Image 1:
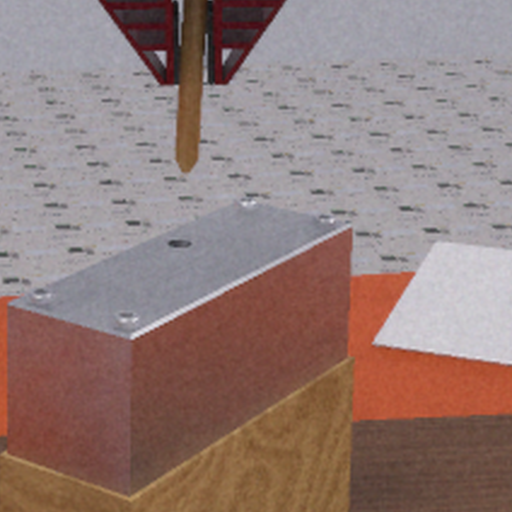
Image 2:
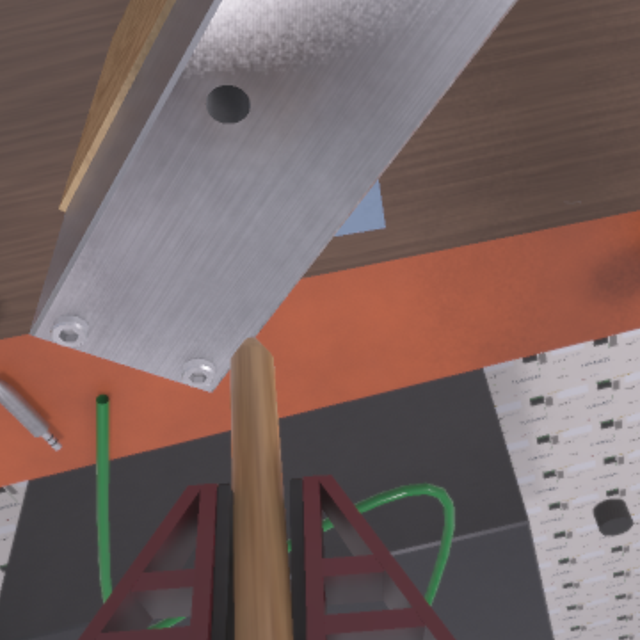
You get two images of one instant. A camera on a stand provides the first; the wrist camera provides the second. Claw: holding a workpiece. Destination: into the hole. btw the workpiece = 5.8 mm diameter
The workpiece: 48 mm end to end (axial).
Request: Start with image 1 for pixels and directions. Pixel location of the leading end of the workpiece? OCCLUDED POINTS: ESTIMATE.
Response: [185, 172]
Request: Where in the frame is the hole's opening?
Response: [179, 243]
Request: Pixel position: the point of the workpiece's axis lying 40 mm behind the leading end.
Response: [194, 6]
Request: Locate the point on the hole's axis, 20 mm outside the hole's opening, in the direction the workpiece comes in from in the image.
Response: [181, 167]
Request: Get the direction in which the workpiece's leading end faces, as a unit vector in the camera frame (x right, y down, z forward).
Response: [-0.04, 0.98, 0.21]
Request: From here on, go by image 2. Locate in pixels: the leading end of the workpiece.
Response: [250, 342]
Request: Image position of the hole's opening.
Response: [228, 104]
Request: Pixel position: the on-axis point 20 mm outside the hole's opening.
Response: [224, 186]
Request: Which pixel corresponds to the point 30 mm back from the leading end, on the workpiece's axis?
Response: [260, 550]
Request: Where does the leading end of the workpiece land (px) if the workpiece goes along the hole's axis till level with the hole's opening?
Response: [250, 226]
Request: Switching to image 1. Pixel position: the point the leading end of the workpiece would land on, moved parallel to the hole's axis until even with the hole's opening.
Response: [183, 274]
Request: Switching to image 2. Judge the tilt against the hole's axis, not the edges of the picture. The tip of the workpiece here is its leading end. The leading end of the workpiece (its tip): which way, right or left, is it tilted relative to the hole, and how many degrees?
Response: Left, 2.0°
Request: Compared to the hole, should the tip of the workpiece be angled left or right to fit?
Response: Right.
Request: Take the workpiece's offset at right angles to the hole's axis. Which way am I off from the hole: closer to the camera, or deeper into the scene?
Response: Deeper into the scene.
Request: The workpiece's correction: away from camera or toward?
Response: Toward the camera.
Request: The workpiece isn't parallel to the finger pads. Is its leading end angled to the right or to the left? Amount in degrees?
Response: Left, 3.8°
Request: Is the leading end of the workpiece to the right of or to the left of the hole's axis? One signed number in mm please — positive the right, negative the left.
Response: 4
